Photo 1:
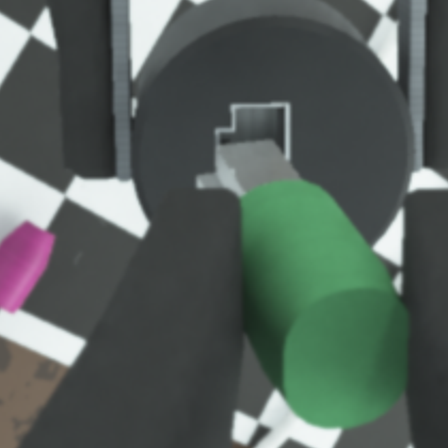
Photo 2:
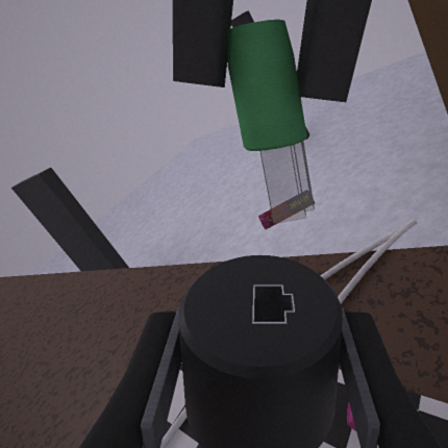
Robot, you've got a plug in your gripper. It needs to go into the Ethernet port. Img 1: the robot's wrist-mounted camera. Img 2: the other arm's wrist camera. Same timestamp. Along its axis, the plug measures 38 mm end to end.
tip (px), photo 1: [244, 188]
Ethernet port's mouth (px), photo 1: [260, 149]
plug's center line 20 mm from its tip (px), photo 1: [292, 267]
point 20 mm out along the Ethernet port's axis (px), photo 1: [272, 196]
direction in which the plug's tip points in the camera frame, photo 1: [-0.30, -0.30, 0.91]
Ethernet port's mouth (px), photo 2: [268, 302]
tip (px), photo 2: [287, 210]
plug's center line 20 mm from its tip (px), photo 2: [270, 118]
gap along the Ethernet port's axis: 26 mm
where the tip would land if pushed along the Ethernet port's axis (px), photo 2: [284, 312]
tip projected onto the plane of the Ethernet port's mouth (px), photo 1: [233, 128]
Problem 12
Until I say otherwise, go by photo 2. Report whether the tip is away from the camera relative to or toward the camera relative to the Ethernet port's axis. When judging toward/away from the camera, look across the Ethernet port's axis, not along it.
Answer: toward
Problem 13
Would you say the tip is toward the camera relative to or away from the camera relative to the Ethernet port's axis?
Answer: toward
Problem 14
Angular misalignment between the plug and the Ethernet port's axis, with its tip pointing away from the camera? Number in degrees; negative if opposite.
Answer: -5
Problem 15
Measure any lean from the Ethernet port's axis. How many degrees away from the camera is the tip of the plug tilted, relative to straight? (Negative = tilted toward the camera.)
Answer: -5°
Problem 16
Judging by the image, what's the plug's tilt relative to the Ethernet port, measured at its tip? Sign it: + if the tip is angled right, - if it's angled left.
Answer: 11°
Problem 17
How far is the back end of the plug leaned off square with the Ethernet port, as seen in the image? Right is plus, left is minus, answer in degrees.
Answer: -11°
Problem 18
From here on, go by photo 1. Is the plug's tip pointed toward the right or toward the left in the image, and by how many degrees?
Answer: Toward the left, 9°
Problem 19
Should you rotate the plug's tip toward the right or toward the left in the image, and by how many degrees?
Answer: Toward the right, 9°
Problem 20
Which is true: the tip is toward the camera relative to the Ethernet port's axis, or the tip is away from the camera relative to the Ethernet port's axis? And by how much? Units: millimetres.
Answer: toward, 4 mm
